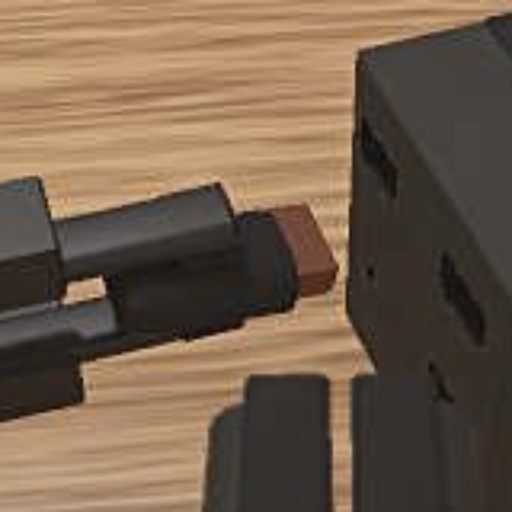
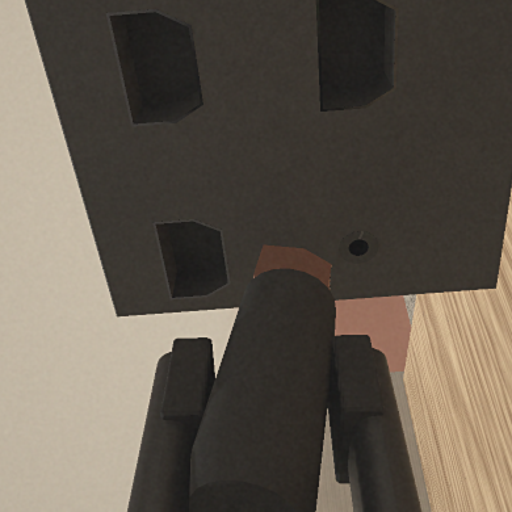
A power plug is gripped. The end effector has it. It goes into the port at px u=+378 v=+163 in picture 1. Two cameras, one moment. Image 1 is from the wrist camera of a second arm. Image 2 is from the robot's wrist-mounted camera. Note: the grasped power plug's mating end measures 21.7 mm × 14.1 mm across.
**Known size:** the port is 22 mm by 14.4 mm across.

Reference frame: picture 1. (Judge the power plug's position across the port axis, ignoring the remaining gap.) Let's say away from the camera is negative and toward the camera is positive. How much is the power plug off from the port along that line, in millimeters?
-16.5 mm

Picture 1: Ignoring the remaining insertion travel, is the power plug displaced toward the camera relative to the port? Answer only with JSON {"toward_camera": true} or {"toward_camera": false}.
{"toward_camera": false}

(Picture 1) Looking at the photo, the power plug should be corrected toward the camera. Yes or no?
Yes

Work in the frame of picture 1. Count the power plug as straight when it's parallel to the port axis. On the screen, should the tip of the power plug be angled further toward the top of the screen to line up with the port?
Yes

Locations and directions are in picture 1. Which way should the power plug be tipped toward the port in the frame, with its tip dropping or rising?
rising

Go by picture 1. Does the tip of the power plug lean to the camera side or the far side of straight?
It leans to the far side, by 9°.

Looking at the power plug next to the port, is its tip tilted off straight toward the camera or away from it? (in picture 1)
Its tip is tilted off away from the camera.

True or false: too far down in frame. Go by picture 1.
True

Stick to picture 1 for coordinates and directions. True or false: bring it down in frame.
False

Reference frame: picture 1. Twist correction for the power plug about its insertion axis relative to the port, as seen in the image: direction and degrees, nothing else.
counterclockwise 4°

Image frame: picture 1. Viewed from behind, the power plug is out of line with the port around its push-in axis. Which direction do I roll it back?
Counterclockwise

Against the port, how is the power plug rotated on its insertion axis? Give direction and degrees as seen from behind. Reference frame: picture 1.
Clockwise 4°
